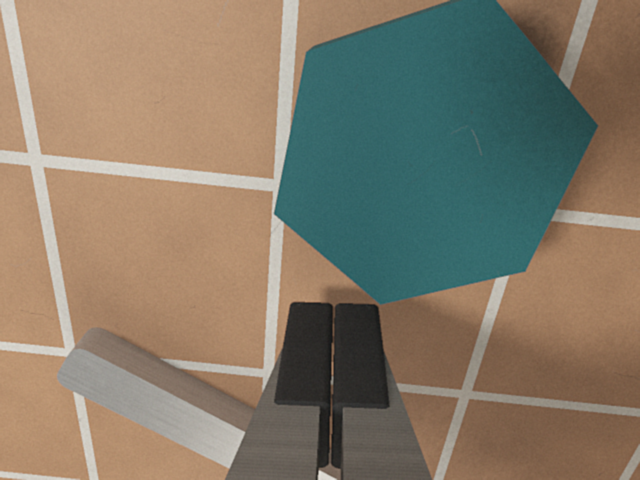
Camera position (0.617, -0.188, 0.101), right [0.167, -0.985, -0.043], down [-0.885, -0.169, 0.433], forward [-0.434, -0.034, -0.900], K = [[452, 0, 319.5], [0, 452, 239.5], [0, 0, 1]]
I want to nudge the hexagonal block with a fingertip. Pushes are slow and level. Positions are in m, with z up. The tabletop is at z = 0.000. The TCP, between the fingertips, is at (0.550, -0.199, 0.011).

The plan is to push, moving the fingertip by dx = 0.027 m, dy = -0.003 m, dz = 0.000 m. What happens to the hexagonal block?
It slides along with almost no turn.

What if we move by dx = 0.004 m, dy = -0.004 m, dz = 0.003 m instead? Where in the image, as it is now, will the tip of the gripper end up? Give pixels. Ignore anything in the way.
(353, 330)
